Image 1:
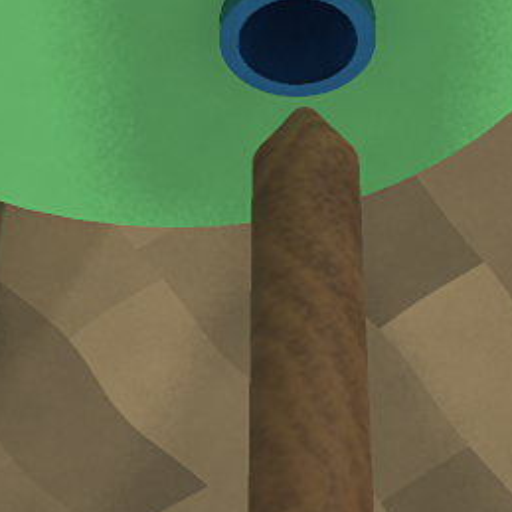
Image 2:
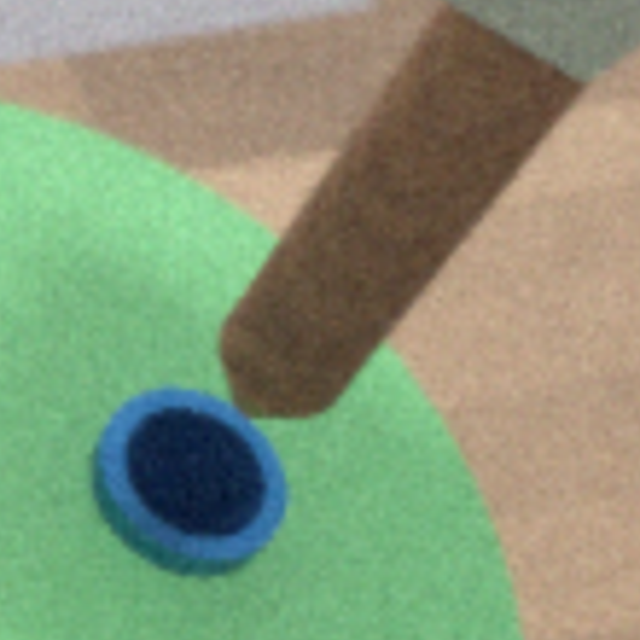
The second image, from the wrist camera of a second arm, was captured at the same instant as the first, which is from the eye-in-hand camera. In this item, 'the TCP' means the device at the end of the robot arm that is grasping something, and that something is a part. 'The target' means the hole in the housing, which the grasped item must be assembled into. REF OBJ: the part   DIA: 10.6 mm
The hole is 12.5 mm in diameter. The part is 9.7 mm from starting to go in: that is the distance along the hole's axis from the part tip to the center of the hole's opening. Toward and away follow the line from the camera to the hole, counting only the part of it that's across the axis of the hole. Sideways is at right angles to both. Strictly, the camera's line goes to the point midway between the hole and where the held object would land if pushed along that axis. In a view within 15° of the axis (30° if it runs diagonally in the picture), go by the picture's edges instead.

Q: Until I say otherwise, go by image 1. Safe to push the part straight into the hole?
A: Yes. It's lined up and straight, so push it straight in.
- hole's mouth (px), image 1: (297, 42)
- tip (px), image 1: (304, 115)
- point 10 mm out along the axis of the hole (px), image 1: (298, 116)
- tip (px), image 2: (248, 404)
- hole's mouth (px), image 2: (195, 472)
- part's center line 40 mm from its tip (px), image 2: (497, 66)
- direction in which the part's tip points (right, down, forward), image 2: [-0.35, 0.50, 0.80]
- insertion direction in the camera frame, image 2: [-0.35, 0.50, 0.80]
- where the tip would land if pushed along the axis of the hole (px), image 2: (201, 468)
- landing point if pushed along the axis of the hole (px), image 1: (303, 44)
